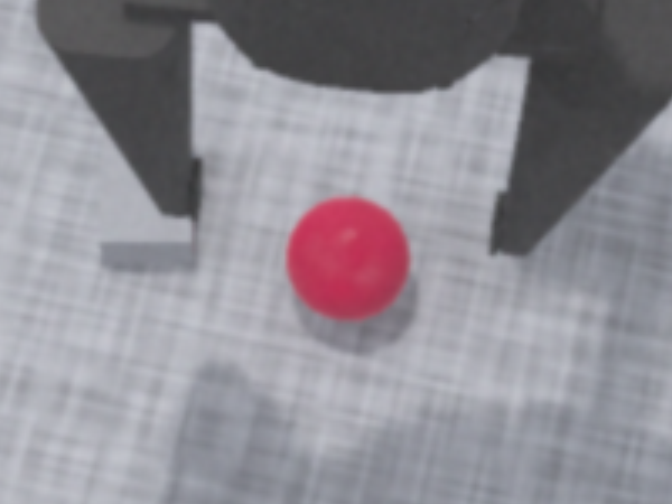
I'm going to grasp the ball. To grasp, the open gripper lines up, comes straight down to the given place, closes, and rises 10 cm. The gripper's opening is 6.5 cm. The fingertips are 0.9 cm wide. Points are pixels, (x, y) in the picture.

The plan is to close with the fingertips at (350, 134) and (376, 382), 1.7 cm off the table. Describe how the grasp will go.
It's held firmly, and lifts cleanly.
